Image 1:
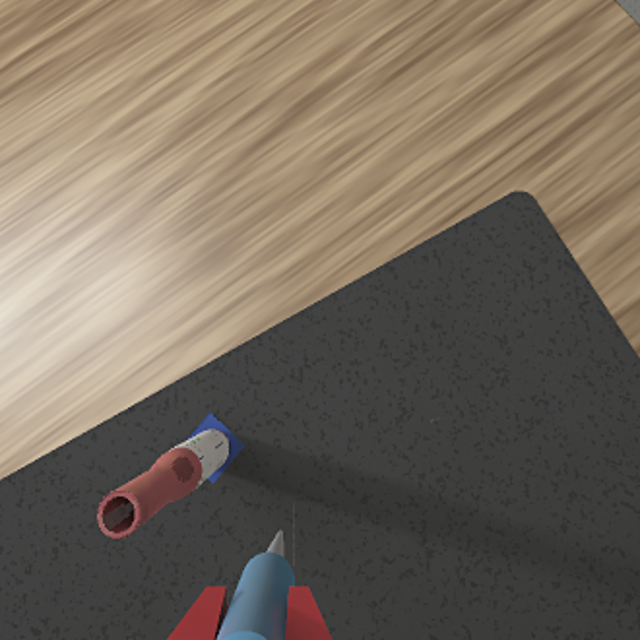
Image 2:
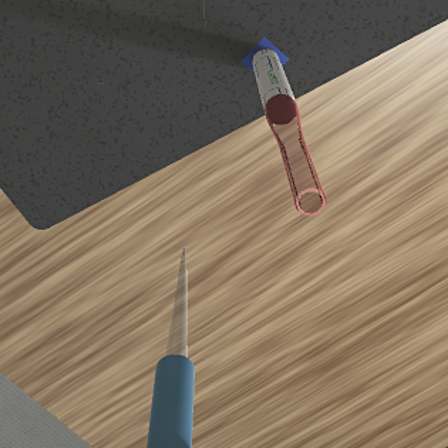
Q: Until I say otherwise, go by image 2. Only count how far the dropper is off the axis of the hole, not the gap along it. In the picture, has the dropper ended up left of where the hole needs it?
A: Yes
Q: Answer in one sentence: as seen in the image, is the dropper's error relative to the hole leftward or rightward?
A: Its error is leftward.
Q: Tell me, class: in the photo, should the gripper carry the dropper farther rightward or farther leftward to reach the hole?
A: It should carry it farther rightward.
